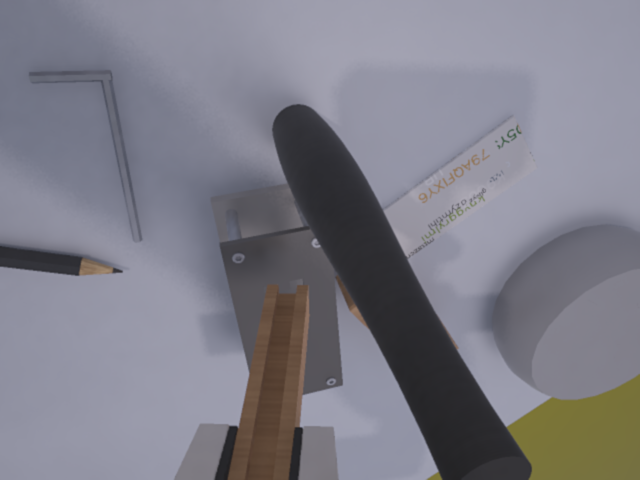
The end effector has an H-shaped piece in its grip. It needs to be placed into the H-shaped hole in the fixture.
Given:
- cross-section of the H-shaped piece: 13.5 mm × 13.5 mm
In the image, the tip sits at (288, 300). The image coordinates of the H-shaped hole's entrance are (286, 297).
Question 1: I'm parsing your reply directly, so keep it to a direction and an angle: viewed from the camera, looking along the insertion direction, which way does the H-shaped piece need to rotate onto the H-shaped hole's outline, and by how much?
counterclockwise 4°
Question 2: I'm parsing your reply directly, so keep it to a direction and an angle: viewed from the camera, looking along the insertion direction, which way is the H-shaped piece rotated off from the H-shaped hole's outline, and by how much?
clockwise 4°
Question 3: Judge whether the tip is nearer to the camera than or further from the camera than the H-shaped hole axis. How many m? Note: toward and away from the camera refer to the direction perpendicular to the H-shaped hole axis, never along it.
0.014 m nearer
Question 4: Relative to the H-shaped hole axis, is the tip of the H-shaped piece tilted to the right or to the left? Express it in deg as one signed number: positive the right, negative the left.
+15
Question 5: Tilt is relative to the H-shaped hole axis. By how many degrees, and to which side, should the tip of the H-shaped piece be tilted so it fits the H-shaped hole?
15° to the left
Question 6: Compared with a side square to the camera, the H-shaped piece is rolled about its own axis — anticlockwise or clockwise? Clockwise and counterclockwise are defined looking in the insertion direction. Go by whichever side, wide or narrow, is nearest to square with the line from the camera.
Anticlockwise
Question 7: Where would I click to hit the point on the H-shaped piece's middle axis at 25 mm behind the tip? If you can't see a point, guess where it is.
(281, 355)
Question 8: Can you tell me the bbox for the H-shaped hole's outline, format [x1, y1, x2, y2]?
[264, 279, 306, 315]
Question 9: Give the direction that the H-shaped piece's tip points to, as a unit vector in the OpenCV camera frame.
[0.03, -0.55, 0.83]
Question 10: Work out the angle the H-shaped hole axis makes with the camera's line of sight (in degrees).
40
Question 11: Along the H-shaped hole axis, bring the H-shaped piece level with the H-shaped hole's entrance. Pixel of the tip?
(279, 268)
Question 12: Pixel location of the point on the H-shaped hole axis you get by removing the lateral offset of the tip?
(295, 331)
